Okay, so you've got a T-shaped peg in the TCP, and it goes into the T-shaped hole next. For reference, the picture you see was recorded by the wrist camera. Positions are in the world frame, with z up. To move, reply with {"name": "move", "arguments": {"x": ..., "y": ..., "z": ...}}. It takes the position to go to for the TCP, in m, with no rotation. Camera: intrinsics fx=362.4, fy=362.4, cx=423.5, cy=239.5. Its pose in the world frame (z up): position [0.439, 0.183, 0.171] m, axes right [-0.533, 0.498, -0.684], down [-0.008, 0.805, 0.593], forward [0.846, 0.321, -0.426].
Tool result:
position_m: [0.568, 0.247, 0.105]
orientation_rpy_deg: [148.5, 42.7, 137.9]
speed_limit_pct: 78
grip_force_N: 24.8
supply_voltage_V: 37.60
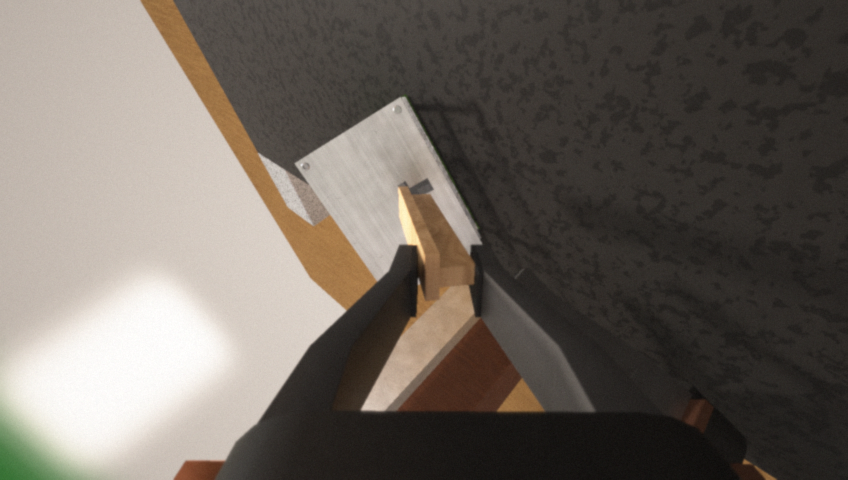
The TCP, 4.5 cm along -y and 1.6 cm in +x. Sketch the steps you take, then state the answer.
Now at [0.568, 0.247, 0.105]
Move by [0.016, -0.045, 0.000]
x: 0.568 + 0.016 = 0.584
y: 0.247 - 0.045 = 0.202
z: 0.105 + 0.000 = 0.105
Answer: {"name": "move", "arguments": {"x": 0.584, "y": 0.202, "z": 0.105}}
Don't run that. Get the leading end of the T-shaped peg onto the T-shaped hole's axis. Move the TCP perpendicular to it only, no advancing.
{"name": "move", "arguments": {"x": 0.567, "y": 0.247, "z": 0.104}}
